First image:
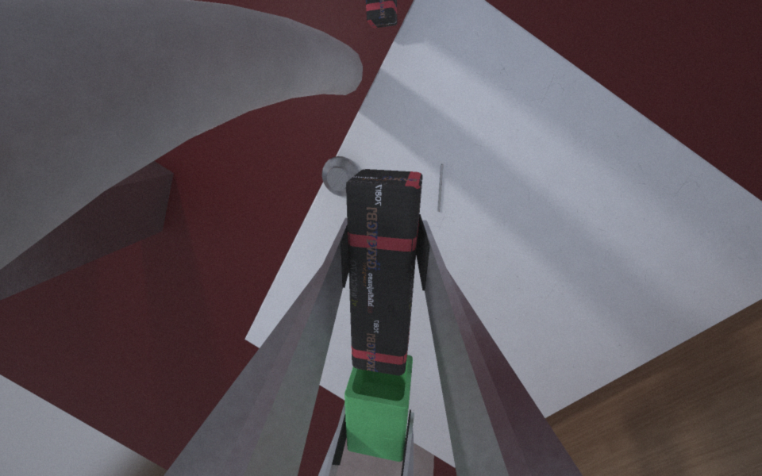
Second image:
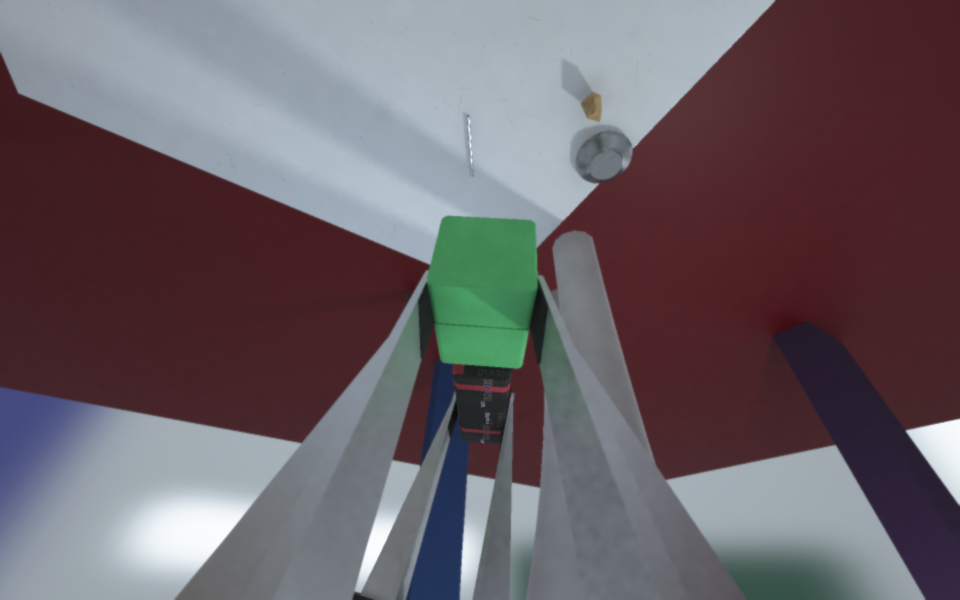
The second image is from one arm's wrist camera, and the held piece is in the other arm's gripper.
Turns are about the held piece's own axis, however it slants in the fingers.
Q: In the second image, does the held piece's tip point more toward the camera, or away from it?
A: Toward

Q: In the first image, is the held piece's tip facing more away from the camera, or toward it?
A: Away

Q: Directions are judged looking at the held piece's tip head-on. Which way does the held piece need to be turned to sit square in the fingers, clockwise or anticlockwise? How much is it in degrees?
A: Clockwise, 8 deg
